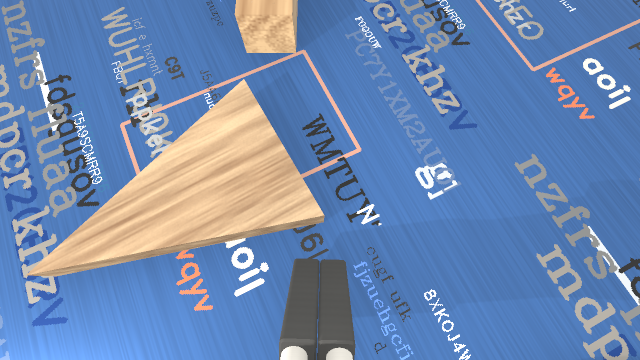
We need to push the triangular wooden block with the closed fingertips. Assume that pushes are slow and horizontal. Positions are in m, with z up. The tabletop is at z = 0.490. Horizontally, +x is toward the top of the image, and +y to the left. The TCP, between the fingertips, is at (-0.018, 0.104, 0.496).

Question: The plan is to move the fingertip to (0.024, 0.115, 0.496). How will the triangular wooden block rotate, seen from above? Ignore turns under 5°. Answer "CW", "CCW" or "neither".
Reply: CCW
